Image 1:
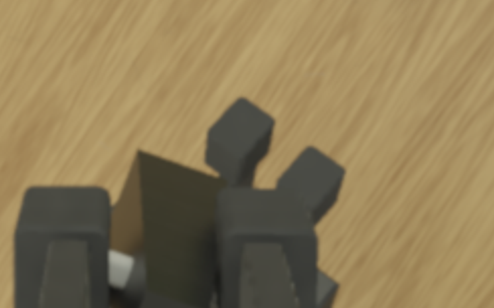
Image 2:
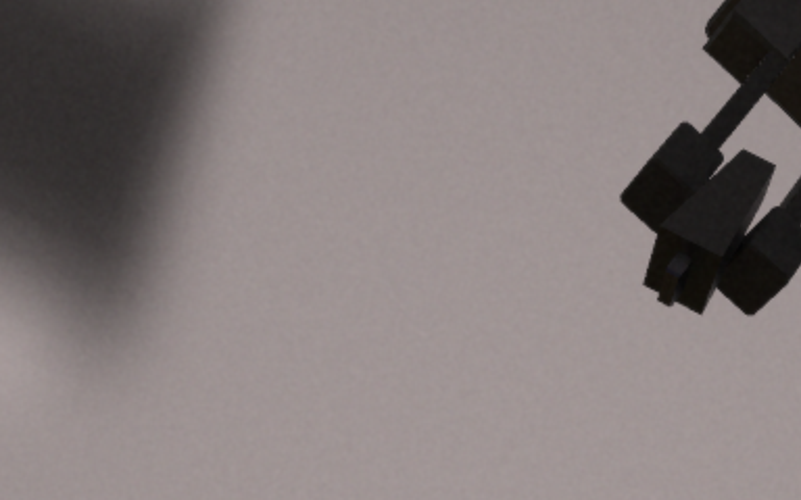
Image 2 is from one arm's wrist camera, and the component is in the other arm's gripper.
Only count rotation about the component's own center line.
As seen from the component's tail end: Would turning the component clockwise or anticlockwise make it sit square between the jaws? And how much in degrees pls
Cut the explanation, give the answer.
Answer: Anticlockwise, 19°
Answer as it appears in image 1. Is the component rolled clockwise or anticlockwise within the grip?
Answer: Clockwise
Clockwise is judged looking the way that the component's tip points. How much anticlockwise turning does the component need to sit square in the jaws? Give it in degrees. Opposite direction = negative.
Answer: 19
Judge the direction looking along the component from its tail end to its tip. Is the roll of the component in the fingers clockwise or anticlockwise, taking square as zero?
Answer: Clockwise
